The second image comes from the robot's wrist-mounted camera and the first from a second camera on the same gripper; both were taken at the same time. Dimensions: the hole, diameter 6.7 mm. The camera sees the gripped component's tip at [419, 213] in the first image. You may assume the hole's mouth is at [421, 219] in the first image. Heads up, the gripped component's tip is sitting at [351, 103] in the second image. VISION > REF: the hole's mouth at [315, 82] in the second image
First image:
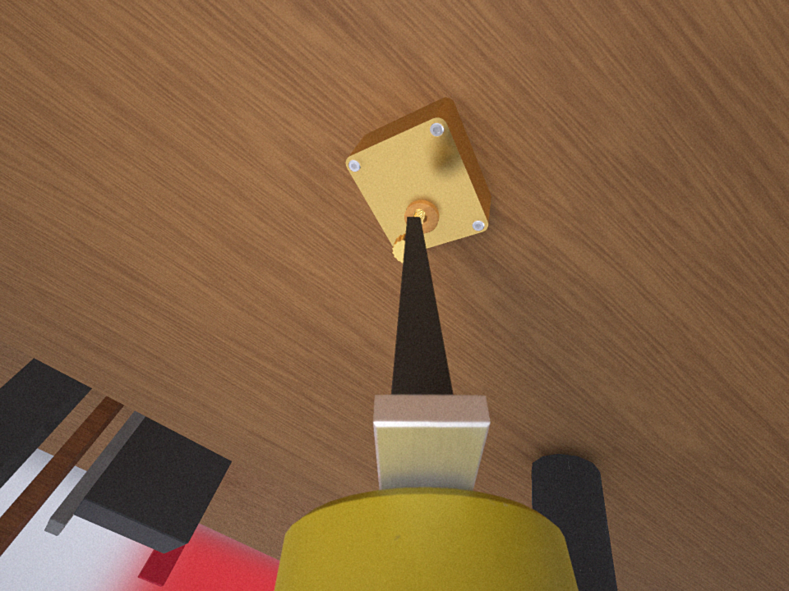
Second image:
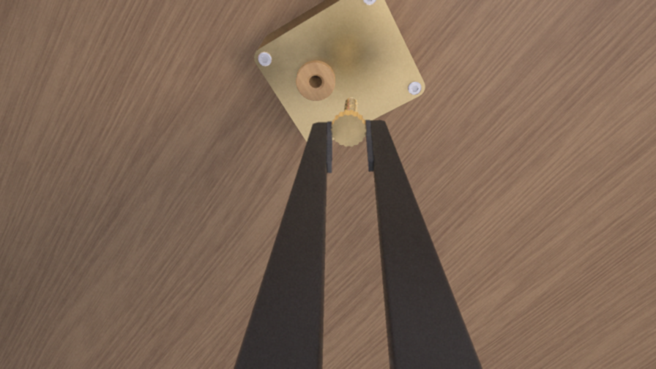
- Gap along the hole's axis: 23.7 mm
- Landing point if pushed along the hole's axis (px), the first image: [427, 191]

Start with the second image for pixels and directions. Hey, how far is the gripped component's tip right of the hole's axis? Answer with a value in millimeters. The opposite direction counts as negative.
18.0

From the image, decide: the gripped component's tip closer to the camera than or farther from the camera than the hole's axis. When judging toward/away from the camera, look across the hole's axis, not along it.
Farther

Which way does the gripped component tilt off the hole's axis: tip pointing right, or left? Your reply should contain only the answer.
Right

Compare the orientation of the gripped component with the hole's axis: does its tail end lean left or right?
Left
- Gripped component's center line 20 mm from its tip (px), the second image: [349, 119]
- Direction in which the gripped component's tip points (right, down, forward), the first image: [0.22, -0.69, 0.69]
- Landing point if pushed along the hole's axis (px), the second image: [350, 86]
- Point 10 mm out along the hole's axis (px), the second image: [314, 88]
